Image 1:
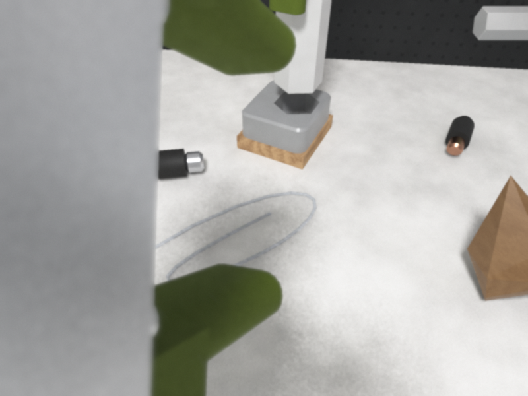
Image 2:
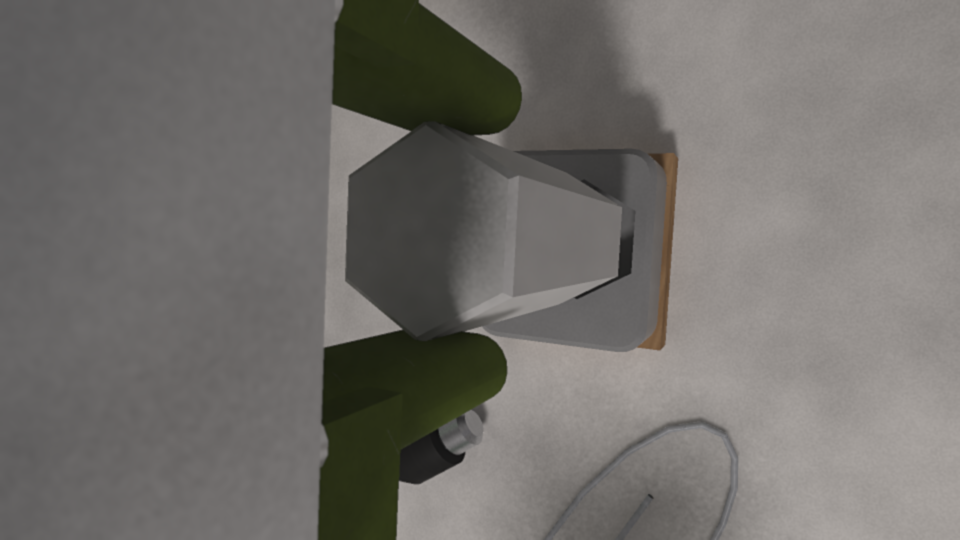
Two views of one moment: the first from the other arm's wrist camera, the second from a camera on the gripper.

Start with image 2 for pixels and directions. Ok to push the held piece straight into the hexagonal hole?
Yes. It's lined up and straight, so push it straight in.
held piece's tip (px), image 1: [298, 83]
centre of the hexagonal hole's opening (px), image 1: [296, 102]
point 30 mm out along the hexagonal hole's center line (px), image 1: [299, 68]
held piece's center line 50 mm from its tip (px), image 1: [302, 17]
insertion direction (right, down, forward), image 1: [0.00, 0.70, 0.71]
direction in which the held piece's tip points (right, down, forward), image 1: [0.00, 0.70, 0.71]
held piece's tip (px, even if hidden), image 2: [563, 239]
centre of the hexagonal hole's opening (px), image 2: [580, 239]
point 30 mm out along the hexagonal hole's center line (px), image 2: [549, 238]
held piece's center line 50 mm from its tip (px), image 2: [491, 235]
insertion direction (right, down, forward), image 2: [0.43, -0.03, 0.90]
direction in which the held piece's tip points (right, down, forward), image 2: [0.43, -0.03, 0.90]
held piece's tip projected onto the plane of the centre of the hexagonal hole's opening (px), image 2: [580, 239]
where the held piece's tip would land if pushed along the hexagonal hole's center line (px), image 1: [296, 102]
